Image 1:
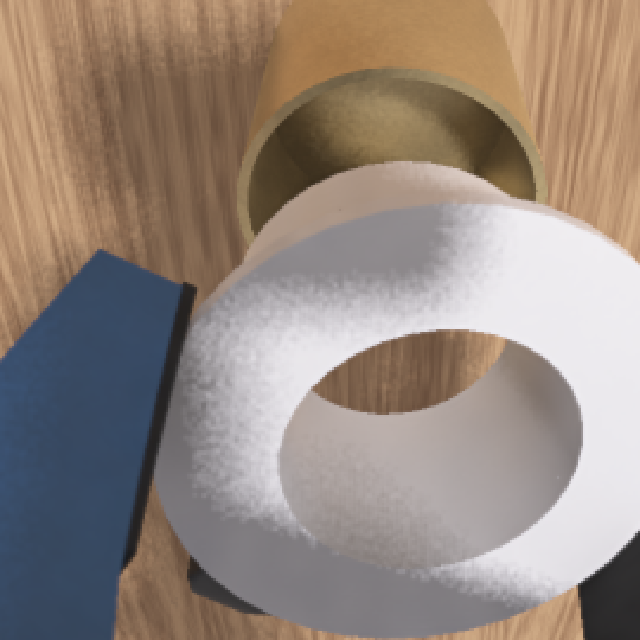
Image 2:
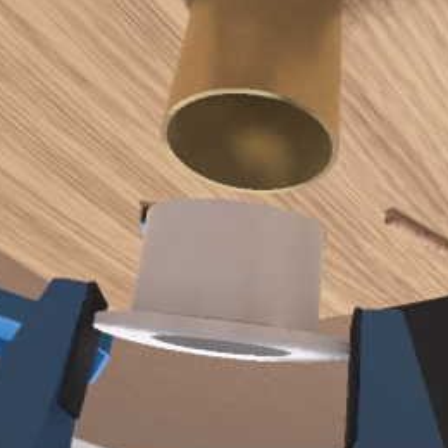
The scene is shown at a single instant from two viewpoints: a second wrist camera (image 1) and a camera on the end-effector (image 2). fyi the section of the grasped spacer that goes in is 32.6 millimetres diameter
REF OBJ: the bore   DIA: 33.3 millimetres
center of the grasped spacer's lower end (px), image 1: (396, 315)
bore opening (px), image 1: (392, 208)
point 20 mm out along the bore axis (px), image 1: (394, 324)
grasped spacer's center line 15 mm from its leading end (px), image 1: (419, 405)
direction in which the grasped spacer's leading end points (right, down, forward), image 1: [-0.14, -0.50, 0.85]
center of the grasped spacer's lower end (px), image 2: (235, 227)
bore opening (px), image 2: (248, 146)
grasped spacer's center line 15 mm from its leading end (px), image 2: (225, 306)
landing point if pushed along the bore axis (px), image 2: (247, 146)
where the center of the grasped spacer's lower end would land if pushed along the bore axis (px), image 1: (394, 210)
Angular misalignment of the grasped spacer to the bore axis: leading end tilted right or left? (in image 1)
left
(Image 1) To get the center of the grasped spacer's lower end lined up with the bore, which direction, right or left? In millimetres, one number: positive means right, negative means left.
-0.2
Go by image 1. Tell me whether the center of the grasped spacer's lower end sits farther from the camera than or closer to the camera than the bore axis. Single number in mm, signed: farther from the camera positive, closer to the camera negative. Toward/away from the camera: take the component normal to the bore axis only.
0.2
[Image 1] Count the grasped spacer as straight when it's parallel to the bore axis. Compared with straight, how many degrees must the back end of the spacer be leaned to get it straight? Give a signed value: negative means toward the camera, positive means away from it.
+10°
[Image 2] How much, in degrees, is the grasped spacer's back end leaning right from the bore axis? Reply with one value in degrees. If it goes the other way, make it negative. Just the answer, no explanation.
1
